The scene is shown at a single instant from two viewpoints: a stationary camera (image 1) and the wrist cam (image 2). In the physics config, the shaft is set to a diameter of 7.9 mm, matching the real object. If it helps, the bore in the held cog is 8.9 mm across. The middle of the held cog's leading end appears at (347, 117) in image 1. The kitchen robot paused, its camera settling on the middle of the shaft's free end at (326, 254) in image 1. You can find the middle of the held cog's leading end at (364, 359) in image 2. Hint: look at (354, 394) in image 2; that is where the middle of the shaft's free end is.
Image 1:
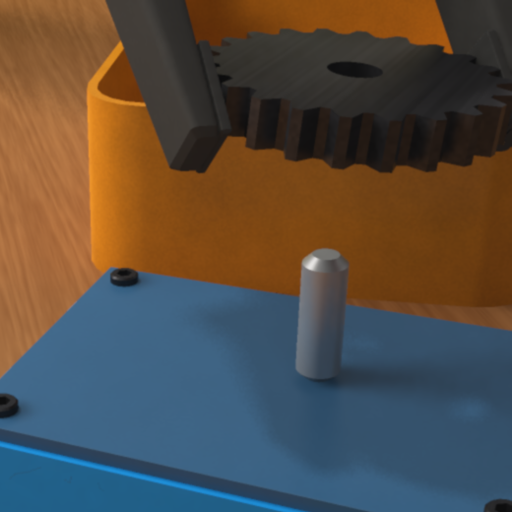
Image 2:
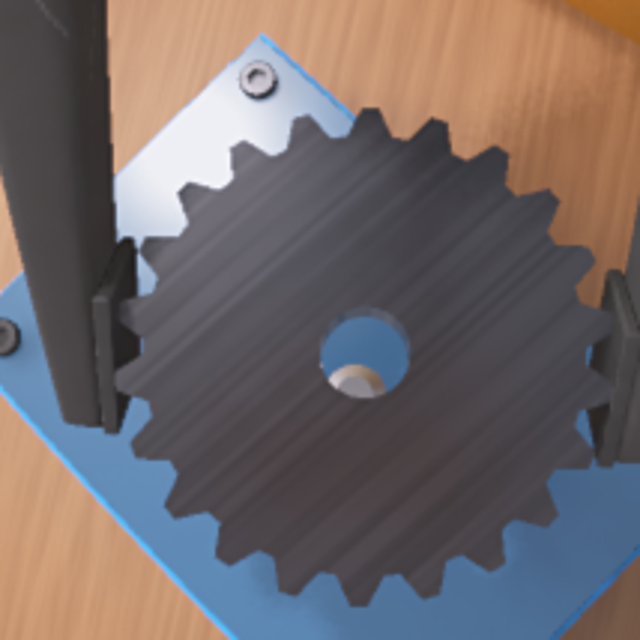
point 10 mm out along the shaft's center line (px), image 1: (330, 199)
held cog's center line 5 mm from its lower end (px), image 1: (352, 87)
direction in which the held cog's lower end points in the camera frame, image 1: [-0.04, 0.87, 0.49]
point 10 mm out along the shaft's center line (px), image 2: (347, 386)
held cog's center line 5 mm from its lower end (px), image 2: (364, 354)
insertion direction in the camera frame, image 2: [0.08, 0.16, 0.98]
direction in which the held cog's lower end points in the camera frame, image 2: [0.01, 0.12, 0.99]
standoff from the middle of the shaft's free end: 23.4 mm
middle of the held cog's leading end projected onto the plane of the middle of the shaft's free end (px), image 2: (377, 383)
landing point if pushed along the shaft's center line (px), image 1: (337, 248)
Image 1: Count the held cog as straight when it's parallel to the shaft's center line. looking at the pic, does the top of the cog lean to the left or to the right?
right
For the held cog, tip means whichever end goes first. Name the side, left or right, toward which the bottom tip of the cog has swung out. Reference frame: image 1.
left
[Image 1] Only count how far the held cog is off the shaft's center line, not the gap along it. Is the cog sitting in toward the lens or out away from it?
out
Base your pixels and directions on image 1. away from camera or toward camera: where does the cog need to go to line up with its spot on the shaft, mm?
toward camera, 2.7 mm
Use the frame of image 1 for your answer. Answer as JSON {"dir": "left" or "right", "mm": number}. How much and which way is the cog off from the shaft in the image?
{"dir": "right", "mm": 1.8}
